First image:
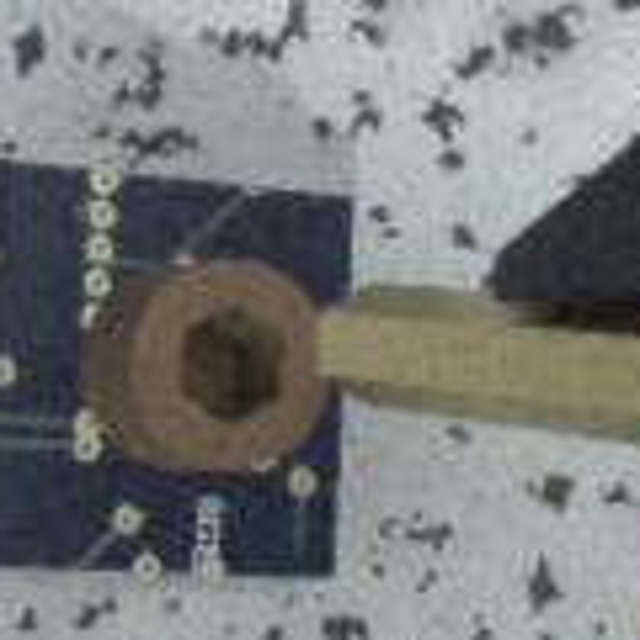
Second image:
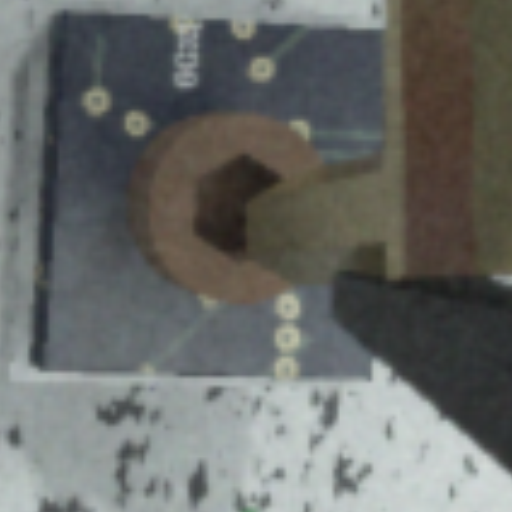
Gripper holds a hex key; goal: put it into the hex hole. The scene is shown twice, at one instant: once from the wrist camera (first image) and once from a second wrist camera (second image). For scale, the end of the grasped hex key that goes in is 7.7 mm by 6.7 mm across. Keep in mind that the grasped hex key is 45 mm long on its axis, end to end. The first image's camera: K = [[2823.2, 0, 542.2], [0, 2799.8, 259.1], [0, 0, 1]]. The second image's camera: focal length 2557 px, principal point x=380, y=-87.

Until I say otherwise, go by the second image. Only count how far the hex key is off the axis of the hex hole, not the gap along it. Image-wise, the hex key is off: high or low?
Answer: Low
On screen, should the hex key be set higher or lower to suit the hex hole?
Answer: higher
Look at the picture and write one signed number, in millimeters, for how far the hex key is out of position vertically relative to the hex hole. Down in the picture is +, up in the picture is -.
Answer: +0.8 mm
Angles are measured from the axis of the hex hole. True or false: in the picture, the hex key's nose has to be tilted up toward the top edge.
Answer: True
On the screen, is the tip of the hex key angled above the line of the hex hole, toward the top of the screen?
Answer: No
